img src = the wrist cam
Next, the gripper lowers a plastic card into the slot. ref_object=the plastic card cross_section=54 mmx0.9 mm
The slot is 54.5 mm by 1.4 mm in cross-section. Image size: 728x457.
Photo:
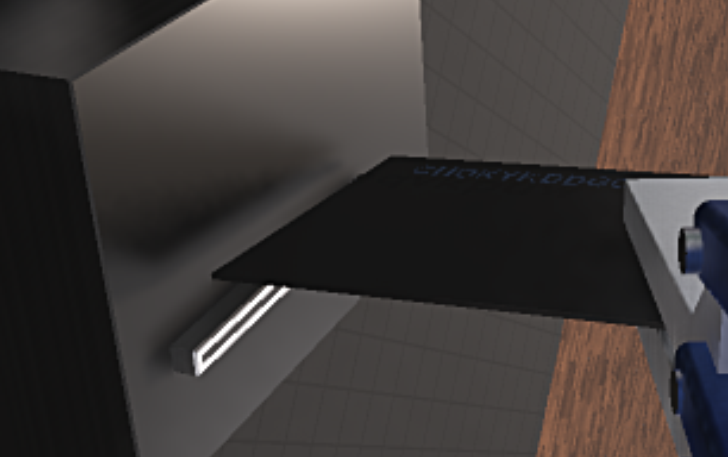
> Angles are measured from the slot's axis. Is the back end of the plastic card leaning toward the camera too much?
Yes

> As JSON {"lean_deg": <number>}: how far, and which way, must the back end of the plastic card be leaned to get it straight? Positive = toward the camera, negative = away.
{"lean_deg": -2.9}

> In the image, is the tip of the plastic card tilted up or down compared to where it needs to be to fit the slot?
down

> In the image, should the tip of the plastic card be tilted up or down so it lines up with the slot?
up

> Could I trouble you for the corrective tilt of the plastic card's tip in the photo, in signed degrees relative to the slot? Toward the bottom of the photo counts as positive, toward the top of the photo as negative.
-4.5°

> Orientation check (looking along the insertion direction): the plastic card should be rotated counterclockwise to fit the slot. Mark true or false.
True

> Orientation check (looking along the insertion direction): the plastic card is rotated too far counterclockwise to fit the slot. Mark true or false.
False

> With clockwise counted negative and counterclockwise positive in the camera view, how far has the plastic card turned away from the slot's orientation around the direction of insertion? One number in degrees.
-6.7°

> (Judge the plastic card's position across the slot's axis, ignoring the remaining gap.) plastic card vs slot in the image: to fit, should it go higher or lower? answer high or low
low

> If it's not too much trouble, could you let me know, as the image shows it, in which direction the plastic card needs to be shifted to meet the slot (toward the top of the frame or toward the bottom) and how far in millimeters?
Toward the bottom of the frame, 8.7 mm
